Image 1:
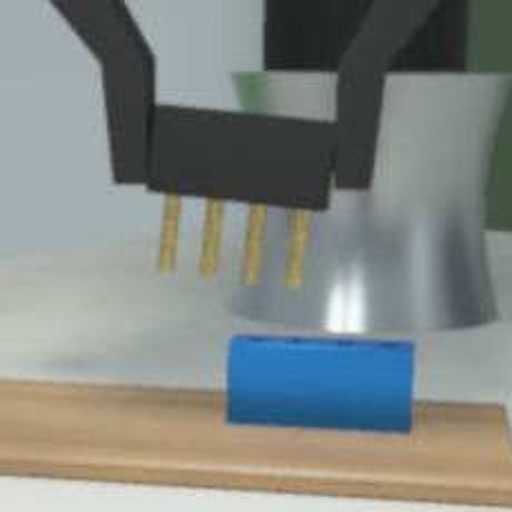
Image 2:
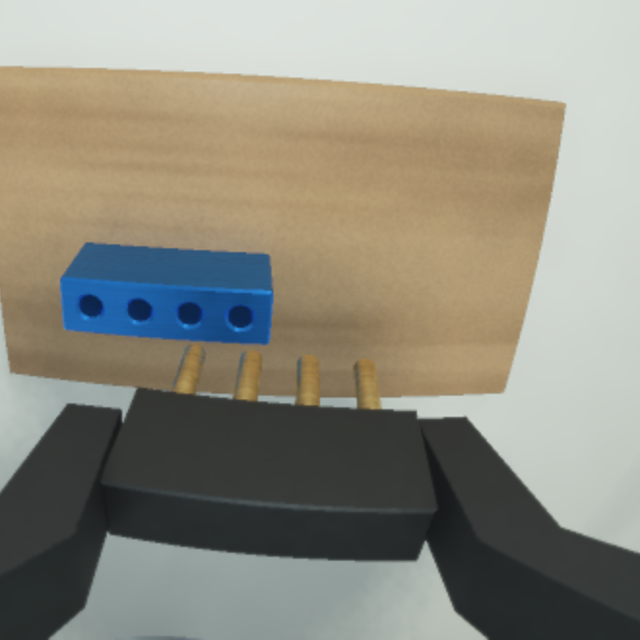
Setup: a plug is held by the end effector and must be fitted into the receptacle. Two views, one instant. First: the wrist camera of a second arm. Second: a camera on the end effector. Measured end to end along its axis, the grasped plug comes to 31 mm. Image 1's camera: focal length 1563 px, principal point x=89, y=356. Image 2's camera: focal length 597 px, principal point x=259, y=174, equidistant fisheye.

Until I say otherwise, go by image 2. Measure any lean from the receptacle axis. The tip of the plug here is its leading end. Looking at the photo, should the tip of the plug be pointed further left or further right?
It should be pointed further left.

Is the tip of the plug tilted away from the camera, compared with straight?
No

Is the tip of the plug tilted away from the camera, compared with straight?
No

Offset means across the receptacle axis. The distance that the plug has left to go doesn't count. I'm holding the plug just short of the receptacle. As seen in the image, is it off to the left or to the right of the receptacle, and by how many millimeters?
To the right, 17.7 mm

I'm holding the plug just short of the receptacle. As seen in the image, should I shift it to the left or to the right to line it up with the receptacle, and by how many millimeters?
To the left, 17.7 mm
